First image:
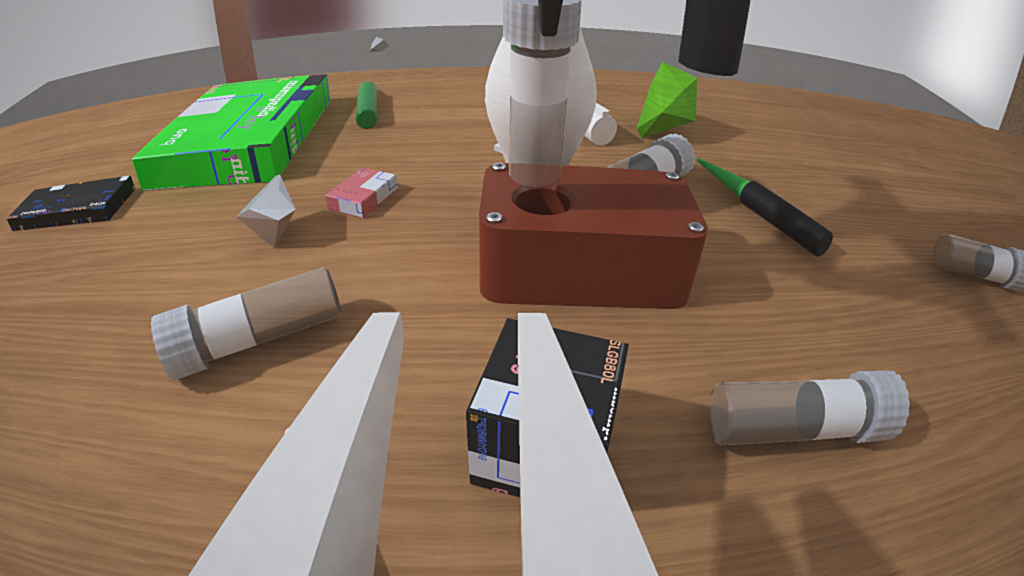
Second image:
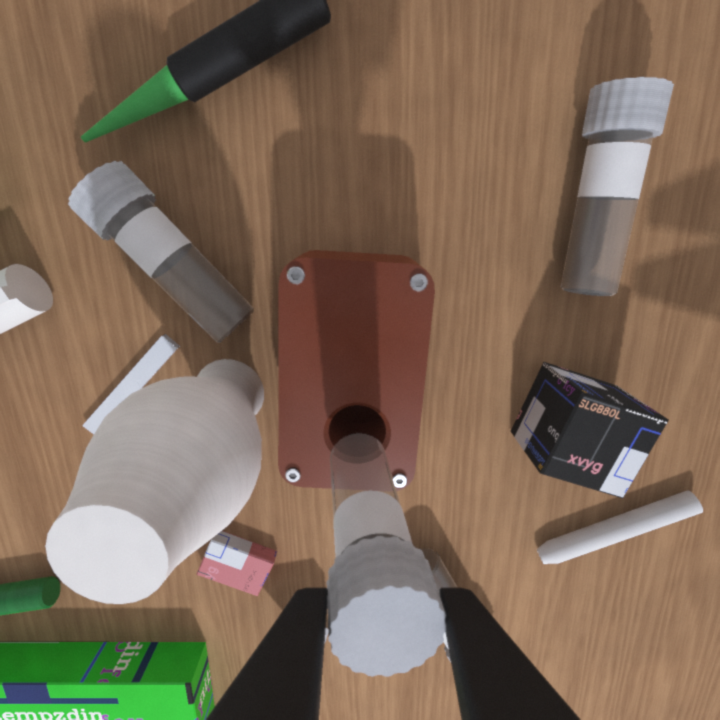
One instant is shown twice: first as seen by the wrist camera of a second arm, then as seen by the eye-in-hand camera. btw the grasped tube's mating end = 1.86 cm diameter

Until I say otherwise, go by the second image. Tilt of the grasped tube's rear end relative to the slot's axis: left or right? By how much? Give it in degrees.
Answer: 5.6° right
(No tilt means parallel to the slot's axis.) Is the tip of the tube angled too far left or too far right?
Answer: Too far left
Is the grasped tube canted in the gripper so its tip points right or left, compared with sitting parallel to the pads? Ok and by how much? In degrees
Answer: 5.6° left
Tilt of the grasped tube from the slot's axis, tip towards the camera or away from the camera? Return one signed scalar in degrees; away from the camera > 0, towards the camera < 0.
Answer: -0.8
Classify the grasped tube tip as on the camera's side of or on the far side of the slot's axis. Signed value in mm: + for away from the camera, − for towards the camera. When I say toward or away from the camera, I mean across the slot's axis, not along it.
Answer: 3.7
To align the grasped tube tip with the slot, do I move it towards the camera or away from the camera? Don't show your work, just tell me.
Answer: towards
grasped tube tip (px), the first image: [534, 174]
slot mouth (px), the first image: [543, 198]
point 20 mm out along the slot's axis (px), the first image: [546, 148]
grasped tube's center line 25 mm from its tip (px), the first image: [537, 112]
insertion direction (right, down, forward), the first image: [-0.02, 0.77, 0.64]
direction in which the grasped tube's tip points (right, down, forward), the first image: [-0.01, 0.71, 0.71]
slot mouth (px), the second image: [357, 433]
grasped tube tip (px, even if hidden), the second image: [357, 457]
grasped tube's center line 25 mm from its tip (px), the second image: [365, 504]
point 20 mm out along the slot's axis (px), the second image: [356, 463]
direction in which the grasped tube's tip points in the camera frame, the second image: [-0.10, -0.32, 0.94]
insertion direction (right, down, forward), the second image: [0.00, -0.31, 0.95]
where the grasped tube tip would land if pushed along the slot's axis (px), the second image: [357, 443]
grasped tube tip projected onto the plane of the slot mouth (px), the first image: [533, 198]
